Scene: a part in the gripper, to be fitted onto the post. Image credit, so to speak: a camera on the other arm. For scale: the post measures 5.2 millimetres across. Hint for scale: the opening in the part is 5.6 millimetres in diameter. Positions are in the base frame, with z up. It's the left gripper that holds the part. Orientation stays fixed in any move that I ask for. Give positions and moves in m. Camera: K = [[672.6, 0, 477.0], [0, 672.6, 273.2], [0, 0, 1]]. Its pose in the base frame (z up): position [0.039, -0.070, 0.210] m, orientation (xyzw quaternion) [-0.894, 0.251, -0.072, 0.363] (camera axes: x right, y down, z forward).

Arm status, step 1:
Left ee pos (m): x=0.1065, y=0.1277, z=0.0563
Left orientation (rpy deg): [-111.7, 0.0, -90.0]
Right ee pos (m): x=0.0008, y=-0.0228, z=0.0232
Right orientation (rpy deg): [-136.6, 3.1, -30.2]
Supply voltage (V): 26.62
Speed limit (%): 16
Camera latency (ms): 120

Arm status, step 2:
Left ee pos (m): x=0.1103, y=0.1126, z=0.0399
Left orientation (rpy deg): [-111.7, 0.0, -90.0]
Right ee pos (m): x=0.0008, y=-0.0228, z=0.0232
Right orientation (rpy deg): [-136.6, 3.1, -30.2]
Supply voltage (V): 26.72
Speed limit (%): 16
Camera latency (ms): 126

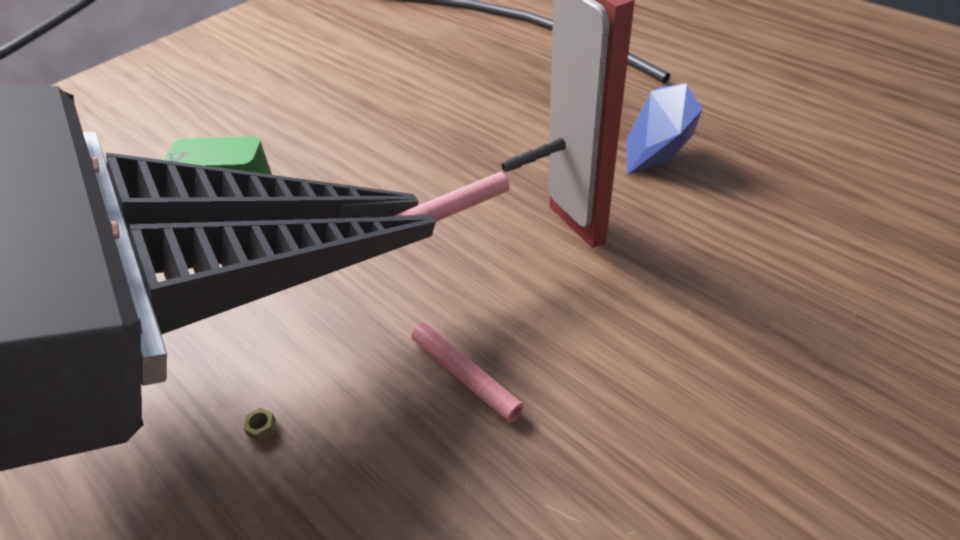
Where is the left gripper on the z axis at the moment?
0.0399 m

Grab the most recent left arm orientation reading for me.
[-111.7, 0.0, -90.0]
